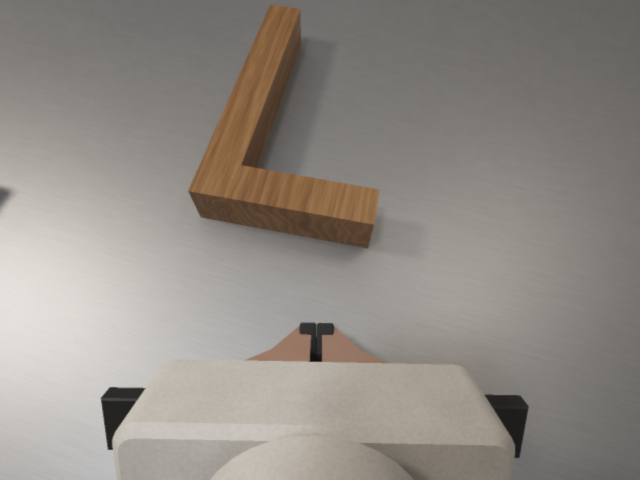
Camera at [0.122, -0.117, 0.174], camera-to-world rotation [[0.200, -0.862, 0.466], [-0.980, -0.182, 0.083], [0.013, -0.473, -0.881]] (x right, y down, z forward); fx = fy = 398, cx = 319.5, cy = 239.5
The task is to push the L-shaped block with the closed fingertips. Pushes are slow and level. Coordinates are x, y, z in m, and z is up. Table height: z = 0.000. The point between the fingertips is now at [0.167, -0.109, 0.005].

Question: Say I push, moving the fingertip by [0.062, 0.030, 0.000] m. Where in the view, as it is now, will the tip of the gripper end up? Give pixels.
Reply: [283, 202]

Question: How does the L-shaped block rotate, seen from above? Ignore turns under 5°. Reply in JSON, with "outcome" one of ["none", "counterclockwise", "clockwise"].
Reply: {"outcome": "none"}

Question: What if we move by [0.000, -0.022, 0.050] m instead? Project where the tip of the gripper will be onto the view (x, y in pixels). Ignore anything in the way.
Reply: [385, 304]

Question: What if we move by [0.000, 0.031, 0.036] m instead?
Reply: [232, 288]
